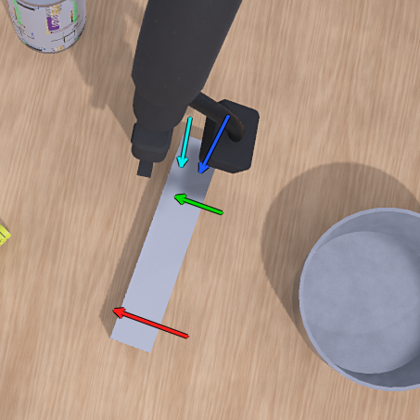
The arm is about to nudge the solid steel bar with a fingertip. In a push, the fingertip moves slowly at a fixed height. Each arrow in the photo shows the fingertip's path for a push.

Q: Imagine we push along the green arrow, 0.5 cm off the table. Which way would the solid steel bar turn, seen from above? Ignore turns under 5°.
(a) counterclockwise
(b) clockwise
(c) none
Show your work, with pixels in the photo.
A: The push goes from (221, 212) to (176, 196).
In the photo, it goes mostly left.
The center of mass is at (165, 243).
The push's line passes above the center of mass.
Pushing left, above the center of mass, turns it counterclockwise.
Answer: a
